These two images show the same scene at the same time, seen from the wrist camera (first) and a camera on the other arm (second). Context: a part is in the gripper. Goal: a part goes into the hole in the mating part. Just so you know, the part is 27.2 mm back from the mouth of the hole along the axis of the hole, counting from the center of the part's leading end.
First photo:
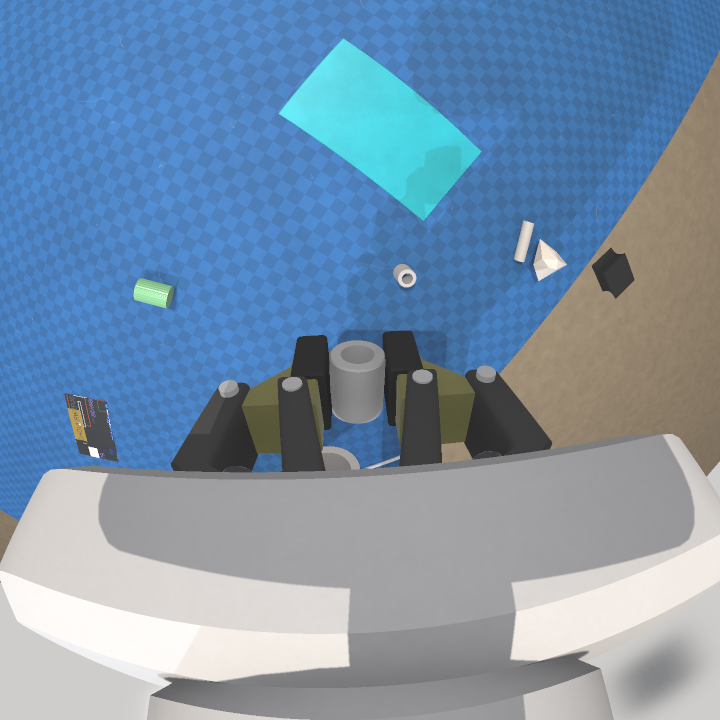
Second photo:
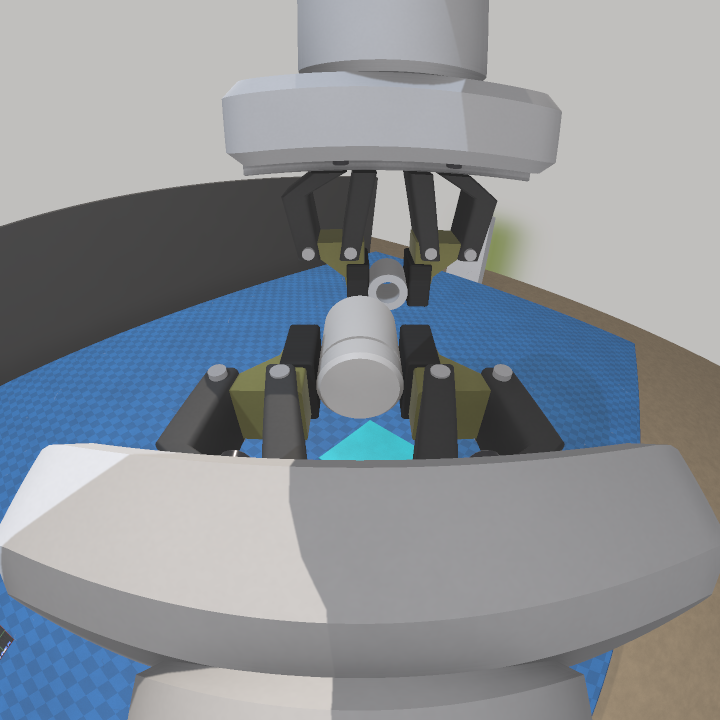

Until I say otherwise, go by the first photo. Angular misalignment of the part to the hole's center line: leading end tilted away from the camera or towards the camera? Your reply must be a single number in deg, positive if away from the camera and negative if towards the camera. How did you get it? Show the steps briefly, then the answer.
Leading end at (356, 405)
10 mm back along its center line: (357, 378)
If it were straight, that would be at (356, 378)
The difference has a component of 0.3 px away from the camera
At about 2.25 px/mm, that's 0.3 / 2.25 = 0.1 mm
Its rear end leans asin(0.1 / 10) = 1° that way, so its leading end points towards the camera
=> -1
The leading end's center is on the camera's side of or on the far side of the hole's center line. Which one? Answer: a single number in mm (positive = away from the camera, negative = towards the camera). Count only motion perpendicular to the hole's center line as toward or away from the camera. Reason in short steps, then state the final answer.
The first photo: leading end at (356, 405), hole at (327, 470)
The second photo: leading end at (387, 292), hole at (360, 327)
Let g be the gap along the axis, d the offset away from the first photo's camera, and s the offset to the right in the first photo
s ≈ 10.6 mm
In the first photo it looks 17.4 mm out along the axis: 0.63 g + 0.78 d - 0.05 s = 17.4
In the second photo it looks 12.9 mm out along the axis: 0.53 g - 0.85 d - 0.04 s = 12.9
Solving: g = 27.0 mm, d = 1.2 mm
=> 1.2
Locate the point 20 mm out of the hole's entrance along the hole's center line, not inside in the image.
(322, 428)
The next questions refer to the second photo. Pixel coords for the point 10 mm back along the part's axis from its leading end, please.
(387, 282)
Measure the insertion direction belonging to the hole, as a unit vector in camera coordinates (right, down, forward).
[0.00, 0.60, -0.80]
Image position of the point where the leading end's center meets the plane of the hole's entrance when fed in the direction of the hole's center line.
(393, 331)
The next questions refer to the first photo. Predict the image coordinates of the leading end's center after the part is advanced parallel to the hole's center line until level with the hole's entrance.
(358, 465)
